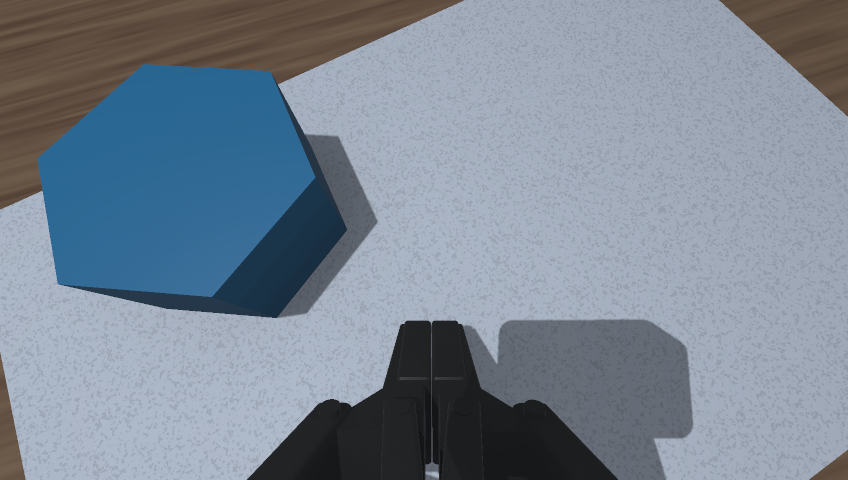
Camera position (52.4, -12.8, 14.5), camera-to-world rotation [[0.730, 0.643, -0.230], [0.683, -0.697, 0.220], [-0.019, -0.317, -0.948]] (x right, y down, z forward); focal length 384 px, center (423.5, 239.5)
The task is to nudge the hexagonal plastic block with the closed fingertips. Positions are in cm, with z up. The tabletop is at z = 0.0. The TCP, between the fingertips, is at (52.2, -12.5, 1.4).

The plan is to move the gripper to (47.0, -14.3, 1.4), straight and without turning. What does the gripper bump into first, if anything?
The hexagonal plastic block
